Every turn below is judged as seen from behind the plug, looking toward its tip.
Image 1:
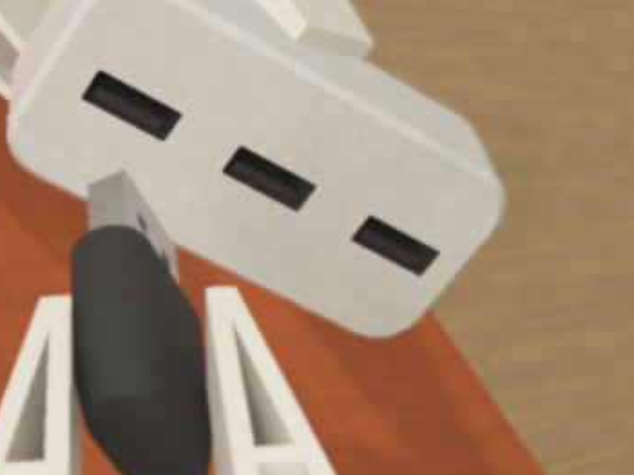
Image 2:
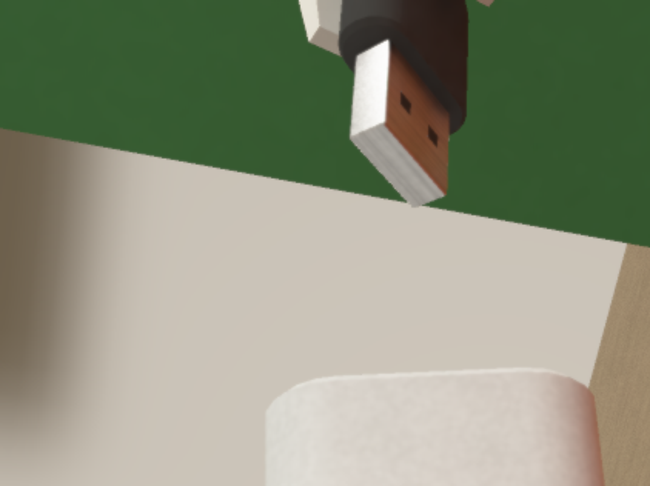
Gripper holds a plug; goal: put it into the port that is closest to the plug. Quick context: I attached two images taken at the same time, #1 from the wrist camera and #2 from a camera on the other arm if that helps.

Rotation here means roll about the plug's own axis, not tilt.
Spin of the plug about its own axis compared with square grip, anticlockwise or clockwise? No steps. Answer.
anticlockwise
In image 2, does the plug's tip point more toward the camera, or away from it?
toward
